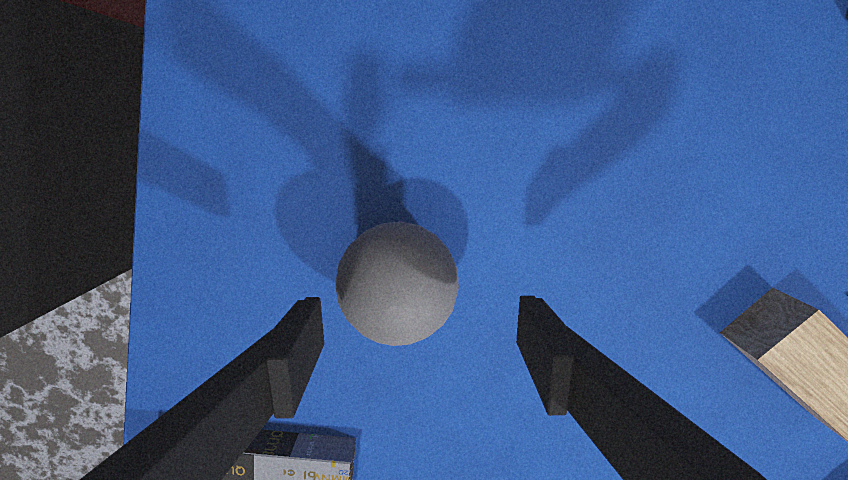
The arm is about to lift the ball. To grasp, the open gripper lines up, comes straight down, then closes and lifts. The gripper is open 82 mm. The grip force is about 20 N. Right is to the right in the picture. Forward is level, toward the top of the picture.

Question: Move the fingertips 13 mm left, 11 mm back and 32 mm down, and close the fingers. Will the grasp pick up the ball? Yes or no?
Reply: Yes
